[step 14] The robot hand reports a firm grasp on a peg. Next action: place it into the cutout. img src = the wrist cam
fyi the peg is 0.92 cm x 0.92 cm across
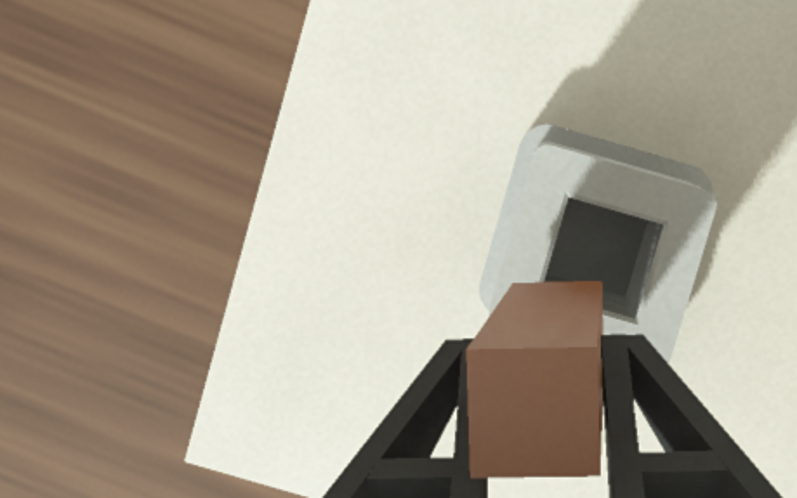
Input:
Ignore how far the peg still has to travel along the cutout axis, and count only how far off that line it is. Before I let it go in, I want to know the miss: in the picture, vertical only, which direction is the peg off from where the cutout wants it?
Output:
Down
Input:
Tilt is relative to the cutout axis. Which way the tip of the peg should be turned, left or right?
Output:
It should be turned to the left.
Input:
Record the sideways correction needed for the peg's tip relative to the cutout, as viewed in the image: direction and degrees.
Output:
Left, 3°
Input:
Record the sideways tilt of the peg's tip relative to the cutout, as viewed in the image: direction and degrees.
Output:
Right, 3°
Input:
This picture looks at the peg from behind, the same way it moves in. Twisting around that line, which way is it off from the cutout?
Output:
Counterclockwise.
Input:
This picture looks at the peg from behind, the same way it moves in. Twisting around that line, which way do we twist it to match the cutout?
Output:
Clockwise.
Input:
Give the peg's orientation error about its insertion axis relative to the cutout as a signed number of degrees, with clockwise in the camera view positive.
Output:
-18°
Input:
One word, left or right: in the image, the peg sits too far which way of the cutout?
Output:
left
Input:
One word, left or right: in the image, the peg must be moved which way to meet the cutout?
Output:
right
